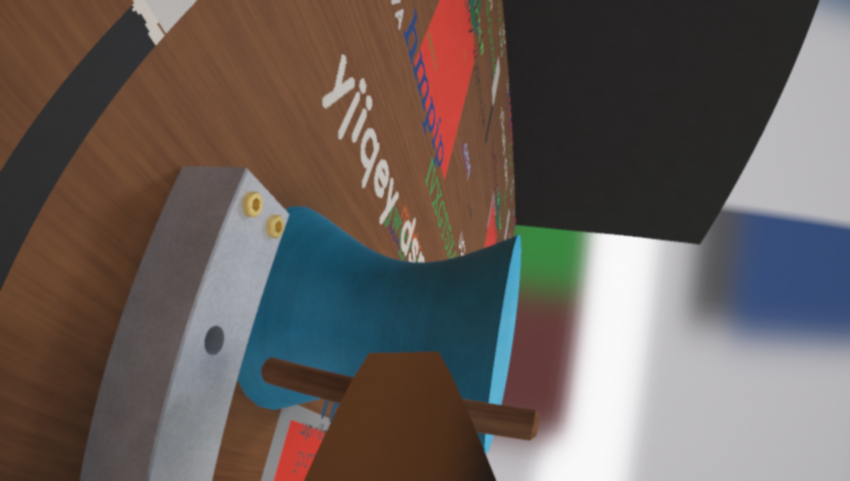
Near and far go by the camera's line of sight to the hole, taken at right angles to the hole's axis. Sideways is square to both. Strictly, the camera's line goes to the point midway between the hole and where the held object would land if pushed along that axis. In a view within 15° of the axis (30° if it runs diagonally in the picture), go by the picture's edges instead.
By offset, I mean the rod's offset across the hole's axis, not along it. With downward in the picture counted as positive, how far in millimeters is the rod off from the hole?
+2.4 mm

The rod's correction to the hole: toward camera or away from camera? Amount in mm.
Toward camera, 3.6 mm.

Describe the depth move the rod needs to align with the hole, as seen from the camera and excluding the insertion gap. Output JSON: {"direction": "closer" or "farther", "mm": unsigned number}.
{"direction": "closer", "mm": 3.6}

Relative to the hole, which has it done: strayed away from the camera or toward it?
away
